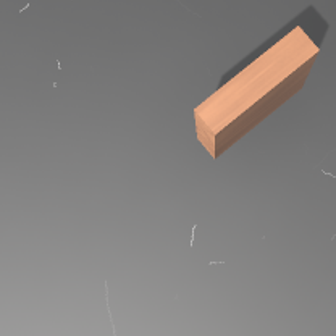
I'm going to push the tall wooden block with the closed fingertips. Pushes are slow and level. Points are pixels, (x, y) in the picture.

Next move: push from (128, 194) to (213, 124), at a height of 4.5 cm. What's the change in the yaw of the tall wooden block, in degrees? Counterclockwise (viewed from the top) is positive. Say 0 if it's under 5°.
0
